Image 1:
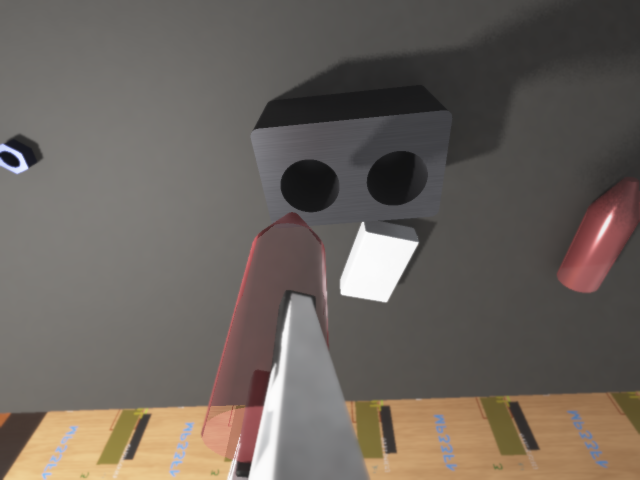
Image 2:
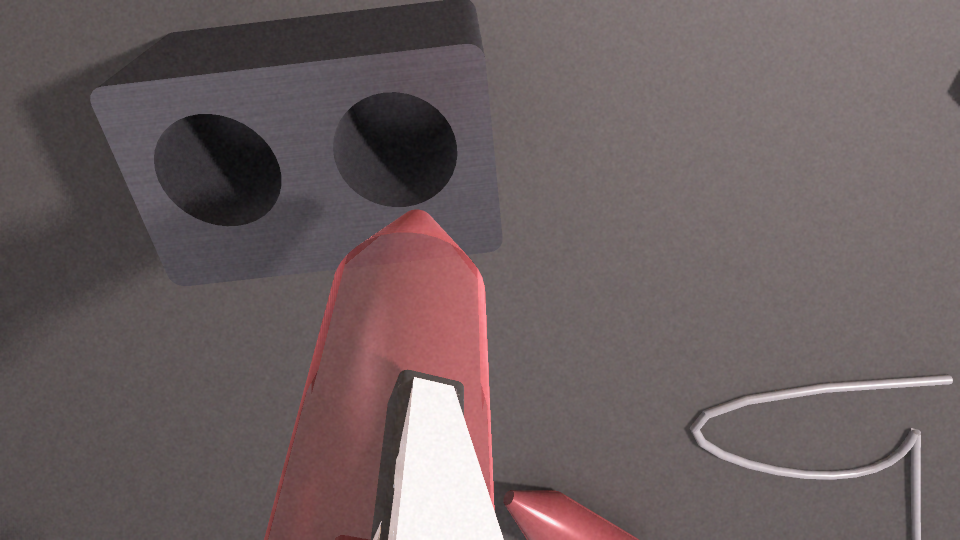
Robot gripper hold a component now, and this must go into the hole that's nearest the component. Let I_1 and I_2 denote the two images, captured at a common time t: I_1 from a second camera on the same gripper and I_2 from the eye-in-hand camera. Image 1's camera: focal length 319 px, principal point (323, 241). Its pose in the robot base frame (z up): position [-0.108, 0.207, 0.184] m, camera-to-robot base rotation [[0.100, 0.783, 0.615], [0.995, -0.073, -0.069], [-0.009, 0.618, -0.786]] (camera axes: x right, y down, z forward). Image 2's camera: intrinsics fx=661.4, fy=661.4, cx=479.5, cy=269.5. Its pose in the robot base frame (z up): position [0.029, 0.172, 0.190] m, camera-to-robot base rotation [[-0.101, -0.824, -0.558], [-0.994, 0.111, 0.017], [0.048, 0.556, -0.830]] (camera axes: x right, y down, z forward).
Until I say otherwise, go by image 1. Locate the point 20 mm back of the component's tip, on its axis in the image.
(289, 248)

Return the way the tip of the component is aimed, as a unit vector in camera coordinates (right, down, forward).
[-0.02, -0.59, 0.81]

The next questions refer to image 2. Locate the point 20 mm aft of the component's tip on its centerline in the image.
(410, 284)

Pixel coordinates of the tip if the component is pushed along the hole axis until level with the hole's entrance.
(421, 159)

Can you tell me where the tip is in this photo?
(417, 223)

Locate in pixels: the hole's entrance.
(395, 152)

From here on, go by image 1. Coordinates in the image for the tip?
(292, 218)

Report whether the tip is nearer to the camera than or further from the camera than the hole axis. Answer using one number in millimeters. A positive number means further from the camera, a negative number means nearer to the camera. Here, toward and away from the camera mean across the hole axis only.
-1

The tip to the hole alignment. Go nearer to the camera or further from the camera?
Further

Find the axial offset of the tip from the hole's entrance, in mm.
30

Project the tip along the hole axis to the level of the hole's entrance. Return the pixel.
(297, 183)

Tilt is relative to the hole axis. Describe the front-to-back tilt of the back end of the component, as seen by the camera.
Leaning toward the camera

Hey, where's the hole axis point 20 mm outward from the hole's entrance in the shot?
(308, 209)

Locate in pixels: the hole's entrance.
(310, 187)

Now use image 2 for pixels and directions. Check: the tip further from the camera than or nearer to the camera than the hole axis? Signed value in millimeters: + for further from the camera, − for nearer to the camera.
1

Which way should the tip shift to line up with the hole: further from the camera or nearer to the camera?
Nearer
